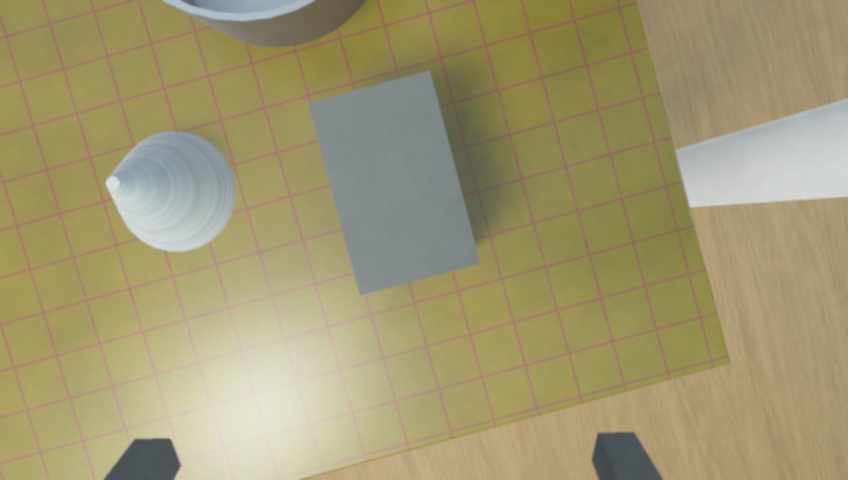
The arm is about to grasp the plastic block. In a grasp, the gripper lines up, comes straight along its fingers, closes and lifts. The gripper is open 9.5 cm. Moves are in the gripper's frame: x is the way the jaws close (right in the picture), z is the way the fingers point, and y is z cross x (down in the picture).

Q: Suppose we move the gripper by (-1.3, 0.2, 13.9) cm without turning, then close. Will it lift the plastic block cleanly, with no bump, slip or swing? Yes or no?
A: Yes
